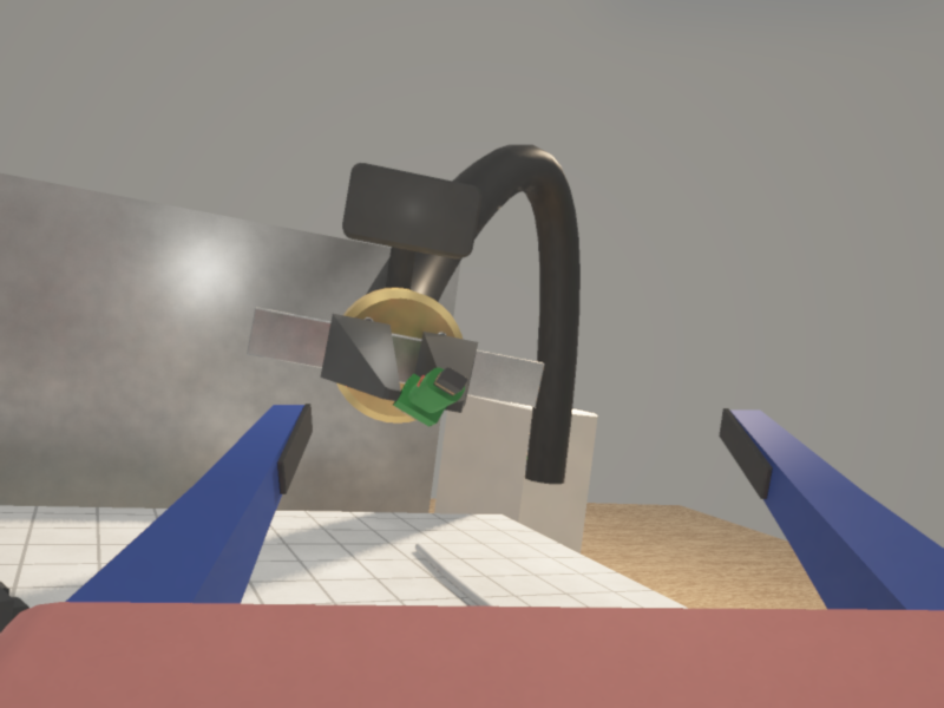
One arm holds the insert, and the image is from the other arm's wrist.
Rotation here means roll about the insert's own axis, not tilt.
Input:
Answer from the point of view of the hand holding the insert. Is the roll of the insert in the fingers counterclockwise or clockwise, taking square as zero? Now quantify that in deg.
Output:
21° counterclockwise
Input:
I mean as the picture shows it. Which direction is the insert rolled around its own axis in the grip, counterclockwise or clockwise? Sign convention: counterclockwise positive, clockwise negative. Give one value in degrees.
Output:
-21
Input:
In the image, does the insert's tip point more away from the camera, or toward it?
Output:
Toward
